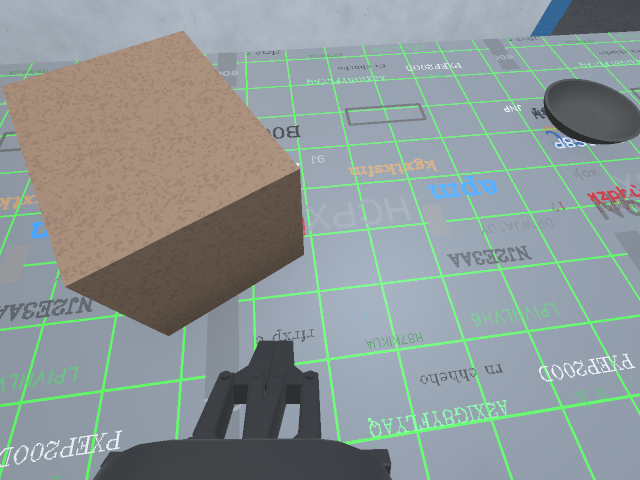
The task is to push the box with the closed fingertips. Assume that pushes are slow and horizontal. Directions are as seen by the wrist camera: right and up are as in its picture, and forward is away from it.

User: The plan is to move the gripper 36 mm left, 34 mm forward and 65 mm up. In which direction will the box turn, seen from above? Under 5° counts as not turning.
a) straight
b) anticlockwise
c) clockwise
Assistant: b

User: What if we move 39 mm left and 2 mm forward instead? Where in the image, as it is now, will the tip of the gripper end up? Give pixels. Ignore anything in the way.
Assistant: (211, 347)

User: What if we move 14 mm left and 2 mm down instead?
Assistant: (251, 352)

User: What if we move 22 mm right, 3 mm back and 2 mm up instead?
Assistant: (313, 347)

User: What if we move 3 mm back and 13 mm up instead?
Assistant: (275, 328)
